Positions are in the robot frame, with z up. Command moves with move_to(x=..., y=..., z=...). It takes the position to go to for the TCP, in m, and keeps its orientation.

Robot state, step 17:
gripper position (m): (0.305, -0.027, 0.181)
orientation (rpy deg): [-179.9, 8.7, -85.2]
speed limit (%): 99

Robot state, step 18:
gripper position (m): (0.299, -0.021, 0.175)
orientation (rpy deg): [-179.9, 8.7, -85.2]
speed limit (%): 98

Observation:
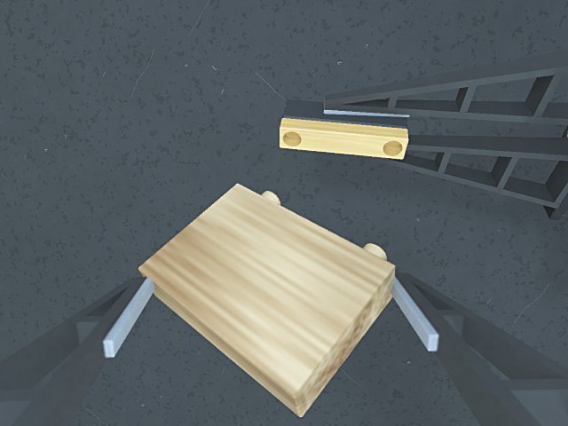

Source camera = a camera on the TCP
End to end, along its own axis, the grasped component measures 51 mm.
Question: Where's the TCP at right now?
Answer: (0.299, -0.021, 0.175)
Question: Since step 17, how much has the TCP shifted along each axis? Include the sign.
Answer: (-0.006, 0.006, -0.006)
